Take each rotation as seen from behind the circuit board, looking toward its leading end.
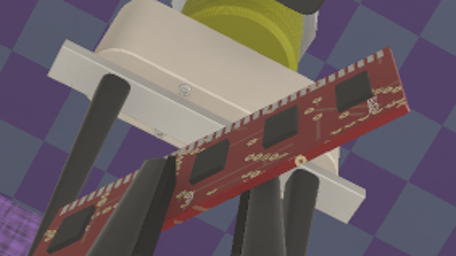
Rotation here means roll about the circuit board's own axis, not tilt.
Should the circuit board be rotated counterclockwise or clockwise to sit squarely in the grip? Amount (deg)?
clockwise, 28°
